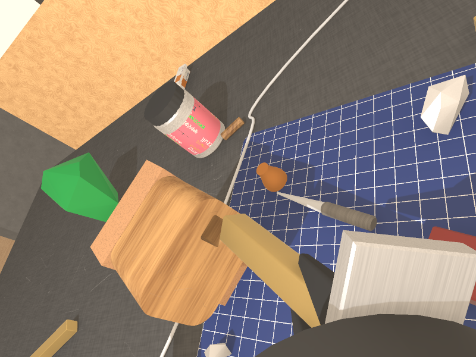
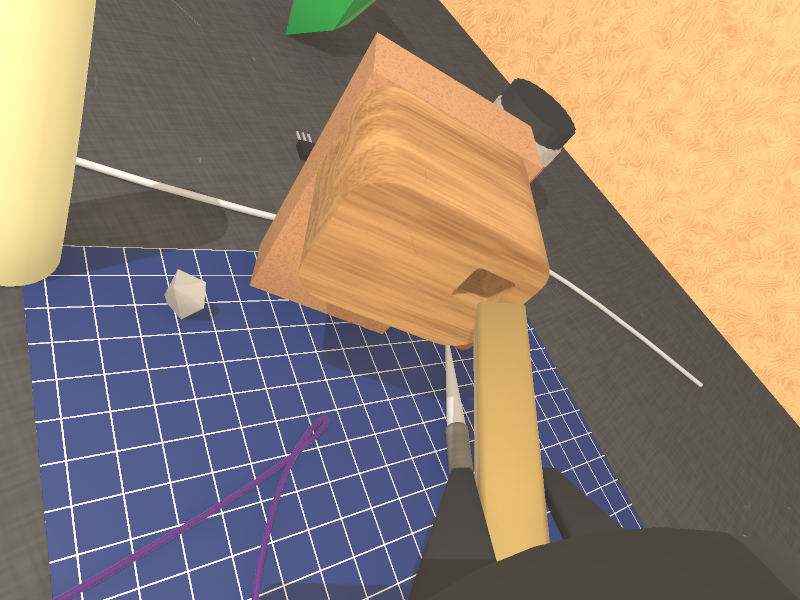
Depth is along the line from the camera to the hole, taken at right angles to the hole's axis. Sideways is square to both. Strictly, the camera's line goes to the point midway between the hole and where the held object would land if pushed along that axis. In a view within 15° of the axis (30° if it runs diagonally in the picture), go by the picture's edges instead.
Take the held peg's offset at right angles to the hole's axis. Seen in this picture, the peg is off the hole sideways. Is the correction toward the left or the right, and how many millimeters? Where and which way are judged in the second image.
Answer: Toward the left, 3 mm
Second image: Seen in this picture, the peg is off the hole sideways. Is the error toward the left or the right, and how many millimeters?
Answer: Toward the right, 3 mm
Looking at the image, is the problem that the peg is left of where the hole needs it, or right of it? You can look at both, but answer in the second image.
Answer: It's right of it.
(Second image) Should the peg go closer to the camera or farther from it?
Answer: Closer
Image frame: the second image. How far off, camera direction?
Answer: 6 mm too far from the camera.
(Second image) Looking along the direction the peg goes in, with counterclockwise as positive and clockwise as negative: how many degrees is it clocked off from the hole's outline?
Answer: 31°
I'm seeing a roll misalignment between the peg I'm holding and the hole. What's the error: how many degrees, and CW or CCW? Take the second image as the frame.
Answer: 31° CCW
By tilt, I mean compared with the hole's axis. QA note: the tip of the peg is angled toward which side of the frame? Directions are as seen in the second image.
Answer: Right
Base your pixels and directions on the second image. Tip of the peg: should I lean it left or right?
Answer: Left.
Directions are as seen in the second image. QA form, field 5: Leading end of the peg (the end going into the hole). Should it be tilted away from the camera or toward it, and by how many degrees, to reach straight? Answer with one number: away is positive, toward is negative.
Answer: -5°
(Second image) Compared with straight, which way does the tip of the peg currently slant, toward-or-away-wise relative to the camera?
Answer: Away from the camera
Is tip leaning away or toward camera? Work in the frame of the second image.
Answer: away
